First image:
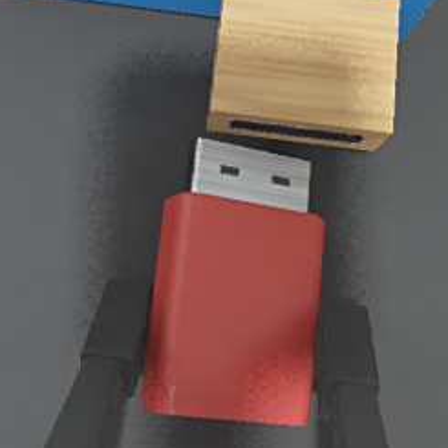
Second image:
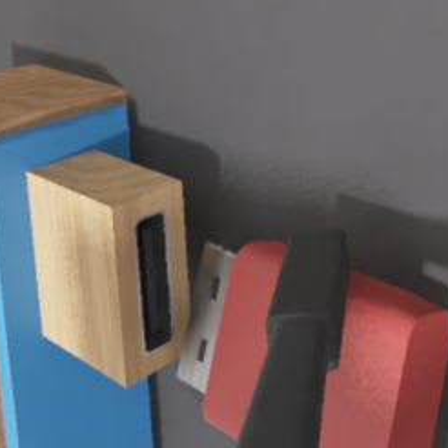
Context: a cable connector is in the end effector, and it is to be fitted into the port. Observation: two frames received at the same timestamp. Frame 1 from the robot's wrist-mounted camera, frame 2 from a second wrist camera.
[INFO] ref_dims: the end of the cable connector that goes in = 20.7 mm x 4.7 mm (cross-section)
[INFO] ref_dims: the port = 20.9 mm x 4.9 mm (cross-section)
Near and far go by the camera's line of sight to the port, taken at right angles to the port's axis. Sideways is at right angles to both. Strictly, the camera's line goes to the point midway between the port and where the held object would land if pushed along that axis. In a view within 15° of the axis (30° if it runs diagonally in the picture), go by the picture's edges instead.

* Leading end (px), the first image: x=251, y=151
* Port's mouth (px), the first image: x=296, y=131
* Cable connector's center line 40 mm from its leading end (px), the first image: x=226, y=409
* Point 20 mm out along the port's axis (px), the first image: x=285, y=258
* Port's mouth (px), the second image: x=154, y=282
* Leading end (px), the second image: x=201, y=307
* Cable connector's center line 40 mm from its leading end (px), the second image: x=409, y=410
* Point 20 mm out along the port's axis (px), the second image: x=245, y=328
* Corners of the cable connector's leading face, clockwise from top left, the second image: x=204, y=240, x=227, y=239, x=199, y=374, x=175, y=379
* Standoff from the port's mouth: 0.25 cm
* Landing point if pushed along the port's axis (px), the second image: x=191, y=302
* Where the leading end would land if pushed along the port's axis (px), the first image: x=253, y=136

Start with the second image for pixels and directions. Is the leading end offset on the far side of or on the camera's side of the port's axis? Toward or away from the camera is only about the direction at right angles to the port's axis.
Far side

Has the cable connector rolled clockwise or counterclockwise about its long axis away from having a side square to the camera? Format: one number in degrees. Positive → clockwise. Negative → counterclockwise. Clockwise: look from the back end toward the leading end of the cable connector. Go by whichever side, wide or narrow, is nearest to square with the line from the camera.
-24

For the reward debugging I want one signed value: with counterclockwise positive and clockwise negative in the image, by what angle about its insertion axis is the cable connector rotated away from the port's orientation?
-19°

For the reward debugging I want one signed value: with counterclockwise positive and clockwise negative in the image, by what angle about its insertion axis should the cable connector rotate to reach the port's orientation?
19°

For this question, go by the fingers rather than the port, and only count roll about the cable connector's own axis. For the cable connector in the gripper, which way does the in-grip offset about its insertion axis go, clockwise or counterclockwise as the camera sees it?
clockwise

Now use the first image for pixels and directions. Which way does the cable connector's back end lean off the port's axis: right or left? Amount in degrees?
0°
